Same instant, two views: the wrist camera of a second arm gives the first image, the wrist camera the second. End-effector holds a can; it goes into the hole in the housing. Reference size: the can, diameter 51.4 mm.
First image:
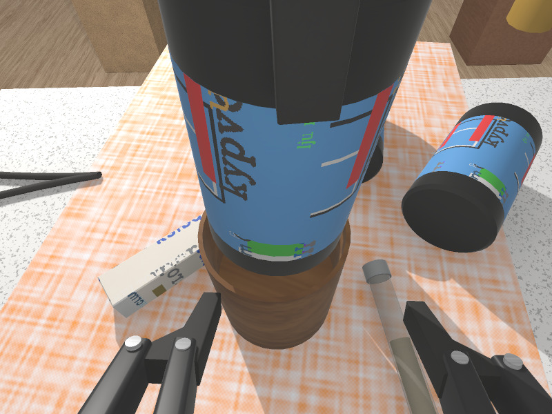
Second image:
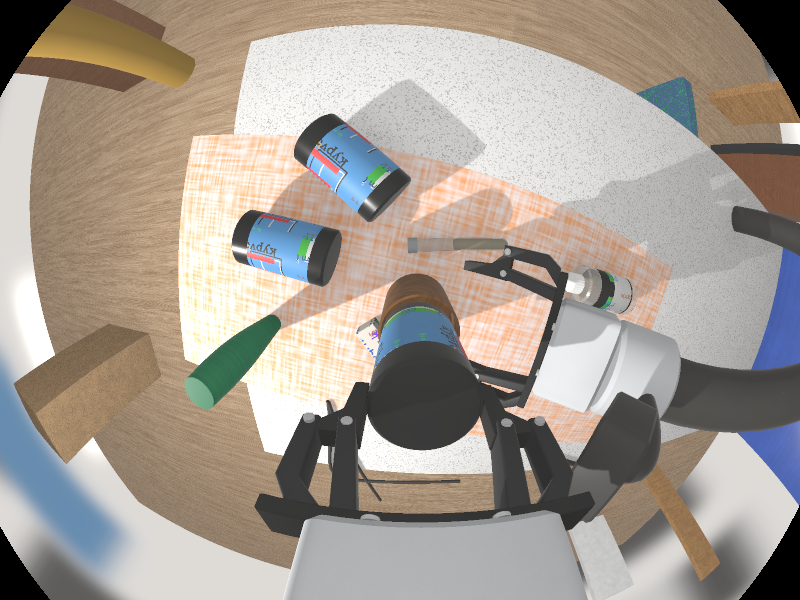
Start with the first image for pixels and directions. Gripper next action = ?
Tilt the can's back end 3.3° left, pivoting on its leading end. Then slide it straight in.
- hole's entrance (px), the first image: [274, 227]
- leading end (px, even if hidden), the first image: [276, 216]
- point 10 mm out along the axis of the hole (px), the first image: [273, 213]
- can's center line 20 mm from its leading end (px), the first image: [278, 184]
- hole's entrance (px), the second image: [419, 334]
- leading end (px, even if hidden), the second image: [417, 336]
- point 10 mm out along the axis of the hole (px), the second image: [419, 340]
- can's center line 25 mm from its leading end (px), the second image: [419, 350]
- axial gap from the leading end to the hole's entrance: 6 mm
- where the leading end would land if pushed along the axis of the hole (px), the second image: [417, 332]
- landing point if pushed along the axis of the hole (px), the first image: [276, 224]
